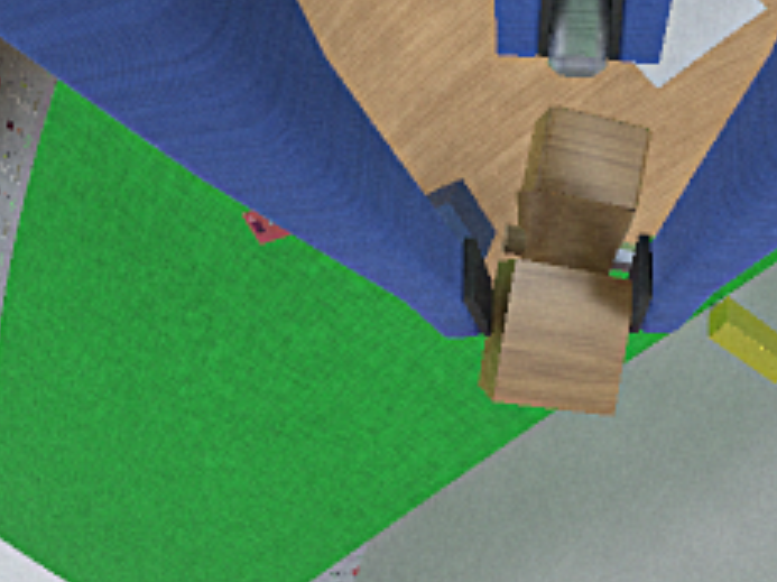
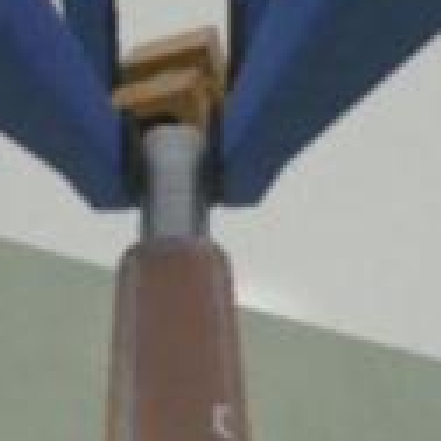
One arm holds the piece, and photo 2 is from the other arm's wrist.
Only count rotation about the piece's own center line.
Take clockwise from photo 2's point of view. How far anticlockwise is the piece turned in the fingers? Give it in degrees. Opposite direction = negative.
+14
